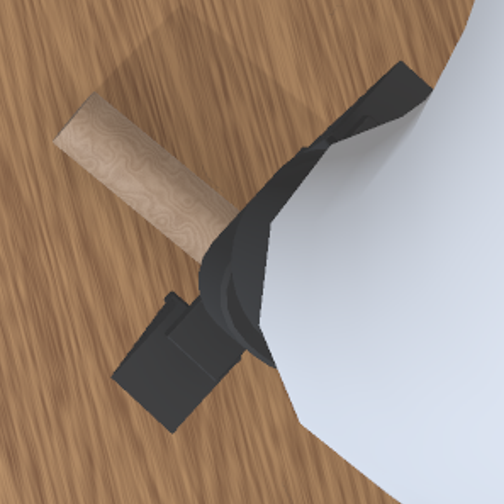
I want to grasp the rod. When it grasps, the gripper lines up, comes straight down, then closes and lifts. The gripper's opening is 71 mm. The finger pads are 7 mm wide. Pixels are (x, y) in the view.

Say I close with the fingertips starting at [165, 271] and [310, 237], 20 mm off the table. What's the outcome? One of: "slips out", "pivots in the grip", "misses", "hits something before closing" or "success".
slips out
